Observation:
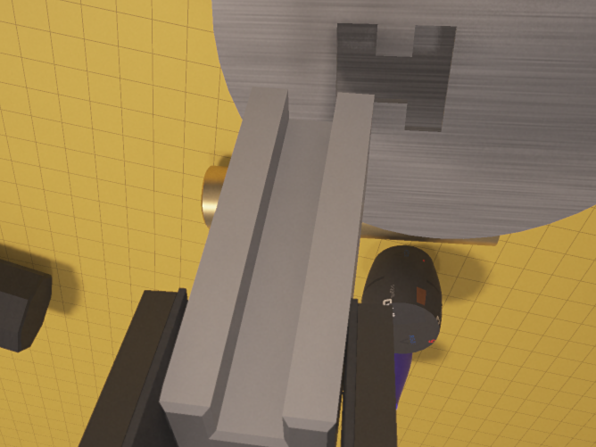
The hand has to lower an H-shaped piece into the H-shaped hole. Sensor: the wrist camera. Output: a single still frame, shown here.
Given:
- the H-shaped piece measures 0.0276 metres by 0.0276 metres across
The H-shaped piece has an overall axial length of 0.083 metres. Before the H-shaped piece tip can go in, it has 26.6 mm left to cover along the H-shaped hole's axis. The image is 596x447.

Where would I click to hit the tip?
(313, 136)
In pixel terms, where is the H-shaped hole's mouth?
(391, 80)
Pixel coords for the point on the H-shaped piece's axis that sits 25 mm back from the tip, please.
(298, 210)
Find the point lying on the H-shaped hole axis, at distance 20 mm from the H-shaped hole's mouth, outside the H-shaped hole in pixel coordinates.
(388, 120)
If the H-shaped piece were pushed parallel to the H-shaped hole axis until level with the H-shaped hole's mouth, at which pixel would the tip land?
(325, 82)
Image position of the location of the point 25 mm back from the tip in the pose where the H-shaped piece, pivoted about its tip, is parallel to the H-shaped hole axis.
(299, 199)
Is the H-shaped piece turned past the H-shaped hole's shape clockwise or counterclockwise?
clockwise
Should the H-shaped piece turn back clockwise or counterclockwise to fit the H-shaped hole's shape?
counterclockwise
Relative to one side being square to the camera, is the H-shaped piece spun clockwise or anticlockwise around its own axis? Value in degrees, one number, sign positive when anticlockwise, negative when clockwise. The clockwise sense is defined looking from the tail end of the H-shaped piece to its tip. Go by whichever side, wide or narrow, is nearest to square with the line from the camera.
8.7
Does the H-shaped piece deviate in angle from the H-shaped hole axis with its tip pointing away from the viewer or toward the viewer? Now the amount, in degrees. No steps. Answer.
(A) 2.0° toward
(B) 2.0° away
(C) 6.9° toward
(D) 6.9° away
C
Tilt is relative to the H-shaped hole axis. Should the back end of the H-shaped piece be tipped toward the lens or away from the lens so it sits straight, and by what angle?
Toward the lens, 6.9°
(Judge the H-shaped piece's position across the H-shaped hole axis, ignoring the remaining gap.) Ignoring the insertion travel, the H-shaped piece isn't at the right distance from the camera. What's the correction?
Bring it closer to the camera.
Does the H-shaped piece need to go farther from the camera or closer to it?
Closer to the camera, by 3 mm.
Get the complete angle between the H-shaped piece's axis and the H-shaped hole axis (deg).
6.9
